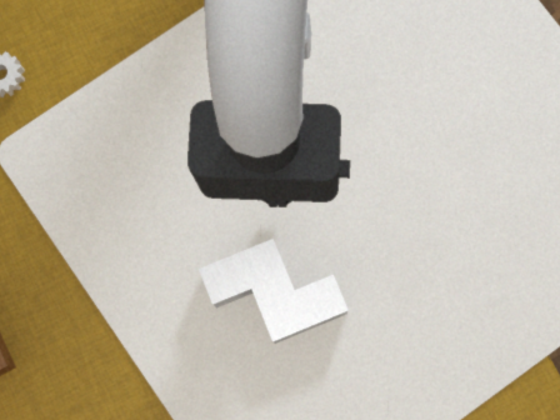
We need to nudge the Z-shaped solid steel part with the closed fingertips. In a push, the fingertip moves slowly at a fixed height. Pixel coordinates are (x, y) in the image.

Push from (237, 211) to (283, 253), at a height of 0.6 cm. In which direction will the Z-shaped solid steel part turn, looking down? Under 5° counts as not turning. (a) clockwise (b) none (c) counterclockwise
a
